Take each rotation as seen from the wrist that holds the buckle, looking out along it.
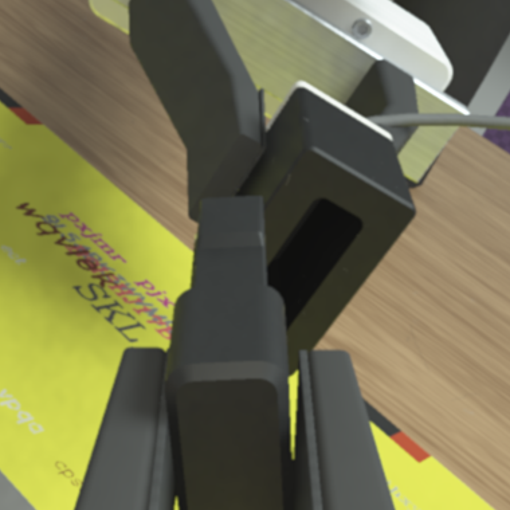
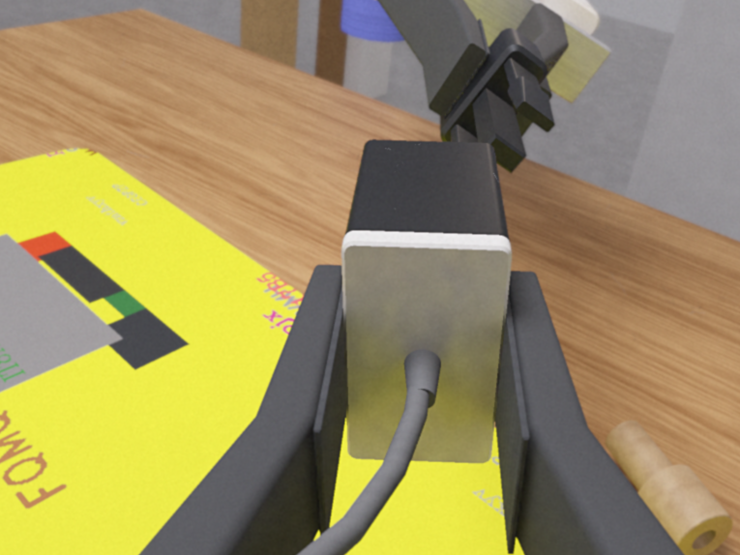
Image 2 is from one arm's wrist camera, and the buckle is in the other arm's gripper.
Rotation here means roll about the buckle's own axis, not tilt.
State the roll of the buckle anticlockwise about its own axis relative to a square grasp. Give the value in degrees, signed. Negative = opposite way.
4
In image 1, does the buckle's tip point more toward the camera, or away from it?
away
